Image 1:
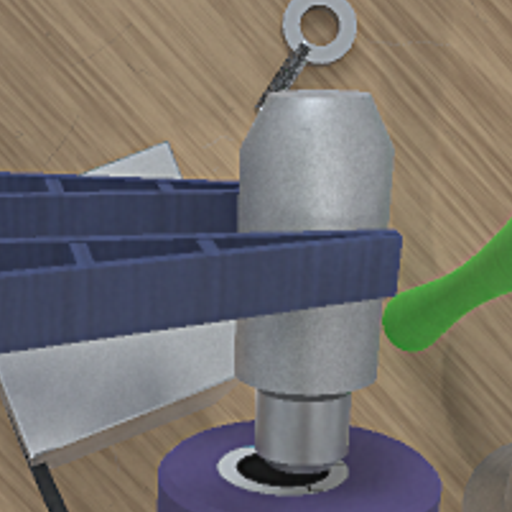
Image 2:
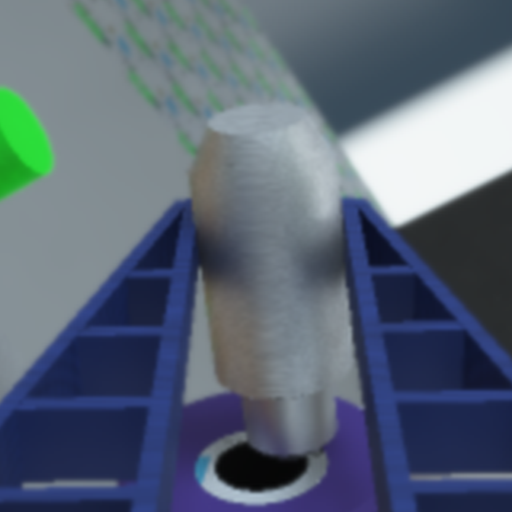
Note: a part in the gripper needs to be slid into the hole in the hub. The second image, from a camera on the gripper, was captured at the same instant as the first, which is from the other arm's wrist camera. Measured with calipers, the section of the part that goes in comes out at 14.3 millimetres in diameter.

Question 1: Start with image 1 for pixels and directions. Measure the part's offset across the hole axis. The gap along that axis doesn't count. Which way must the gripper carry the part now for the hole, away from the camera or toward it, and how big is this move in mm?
Away from the camera, 5 mm.
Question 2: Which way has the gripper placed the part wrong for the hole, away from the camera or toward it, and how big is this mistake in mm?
Toward the camera, 5 mm.
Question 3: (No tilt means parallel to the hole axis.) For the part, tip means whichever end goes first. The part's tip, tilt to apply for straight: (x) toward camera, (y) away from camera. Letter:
y
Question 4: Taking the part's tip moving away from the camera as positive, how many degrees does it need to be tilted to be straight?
2°
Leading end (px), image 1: (300, 462)
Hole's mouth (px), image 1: (282, 468)
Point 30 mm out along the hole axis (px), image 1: (294, 280)
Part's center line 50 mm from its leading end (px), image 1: (318, 117)
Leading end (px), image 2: (292, 441)
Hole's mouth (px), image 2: (261, 464)
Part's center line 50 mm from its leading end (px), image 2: (259, 138)
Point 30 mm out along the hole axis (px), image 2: (249, 291)
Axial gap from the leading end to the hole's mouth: 3 mm
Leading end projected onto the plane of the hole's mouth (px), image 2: (293, 458)
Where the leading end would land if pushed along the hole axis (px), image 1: (298, 480)
